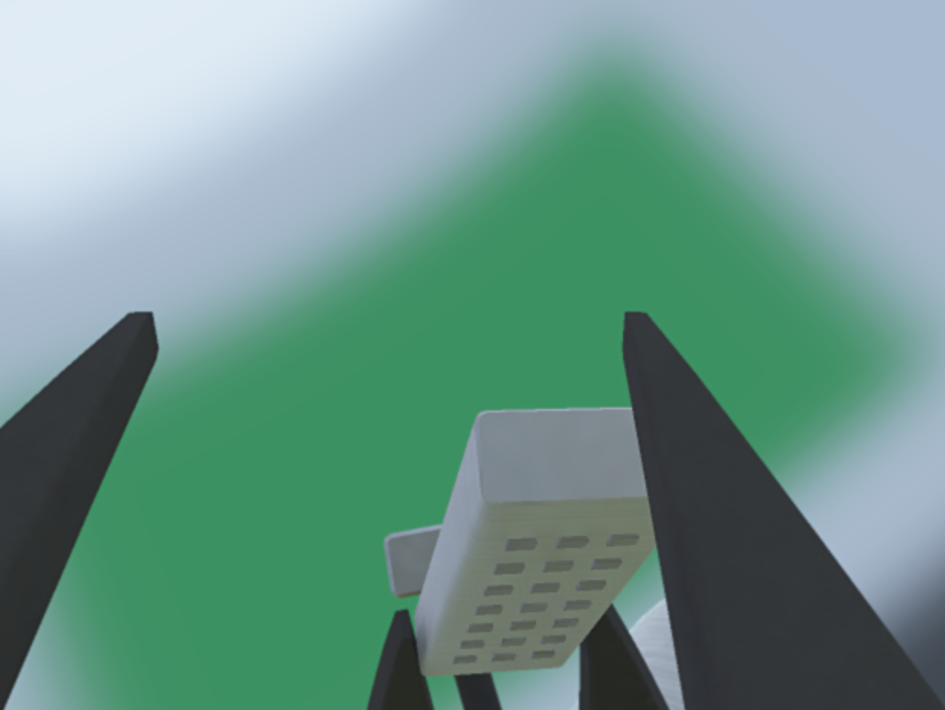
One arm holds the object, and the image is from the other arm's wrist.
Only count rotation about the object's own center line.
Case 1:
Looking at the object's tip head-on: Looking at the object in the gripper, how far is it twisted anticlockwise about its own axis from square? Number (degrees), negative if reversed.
-4.9
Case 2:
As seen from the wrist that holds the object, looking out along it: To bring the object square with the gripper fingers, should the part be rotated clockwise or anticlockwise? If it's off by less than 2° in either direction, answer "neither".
Clockwise
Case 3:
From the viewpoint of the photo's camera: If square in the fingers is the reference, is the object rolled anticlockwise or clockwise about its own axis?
Clockwise
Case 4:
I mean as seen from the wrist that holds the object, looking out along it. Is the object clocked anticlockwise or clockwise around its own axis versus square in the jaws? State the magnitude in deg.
Anticlockwise, 4.9°
